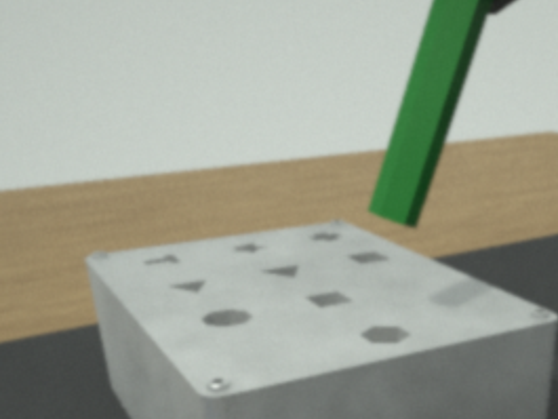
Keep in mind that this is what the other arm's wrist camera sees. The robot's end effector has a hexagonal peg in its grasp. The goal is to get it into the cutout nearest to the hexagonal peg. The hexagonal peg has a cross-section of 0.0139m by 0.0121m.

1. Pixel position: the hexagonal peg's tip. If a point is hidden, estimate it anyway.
(392, 219)
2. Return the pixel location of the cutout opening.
(385, 334)
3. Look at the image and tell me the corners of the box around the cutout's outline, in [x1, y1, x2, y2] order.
[360, 326, 409, 342]
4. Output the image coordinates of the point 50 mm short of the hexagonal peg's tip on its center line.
(457, 17)
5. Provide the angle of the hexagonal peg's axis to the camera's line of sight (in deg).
86°
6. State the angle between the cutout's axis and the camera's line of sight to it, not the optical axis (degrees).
69°
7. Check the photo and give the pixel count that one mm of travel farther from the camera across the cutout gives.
1.2
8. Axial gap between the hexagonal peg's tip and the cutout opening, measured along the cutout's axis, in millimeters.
33.8 mm
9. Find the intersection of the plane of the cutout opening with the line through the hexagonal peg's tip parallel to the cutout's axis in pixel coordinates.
(392, 338)
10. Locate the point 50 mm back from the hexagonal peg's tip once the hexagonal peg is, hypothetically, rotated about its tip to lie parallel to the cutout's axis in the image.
(391, 2)
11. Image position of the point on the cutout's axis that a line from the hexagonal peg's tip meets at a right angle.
(384, 216)
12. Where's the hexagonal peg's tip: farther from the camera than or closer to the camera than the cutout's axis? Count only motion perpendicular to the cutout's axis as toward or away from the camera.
closer
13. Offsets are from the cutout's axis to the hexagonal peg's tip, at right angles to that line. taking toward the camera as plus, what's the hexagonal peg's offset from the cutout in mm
+3.5 mm
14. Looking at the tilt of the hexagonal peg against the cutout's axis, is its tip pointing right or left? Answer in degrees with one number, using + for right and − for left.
-19
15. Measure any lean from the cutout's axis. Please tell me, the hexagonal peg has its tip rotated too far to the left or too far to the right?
Too far to the left.
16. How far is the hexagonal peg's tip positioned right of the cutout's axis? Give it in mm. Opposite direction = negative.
2.1
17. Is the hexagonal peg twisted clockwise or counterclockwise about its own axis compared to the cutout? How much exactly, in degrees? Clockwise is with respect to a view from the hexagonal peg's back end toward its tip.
clockwise, 3°
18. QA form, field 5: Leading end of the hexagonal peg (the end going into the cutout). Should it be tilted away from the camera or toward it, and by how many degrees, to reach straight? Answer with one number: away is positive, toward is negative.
8°
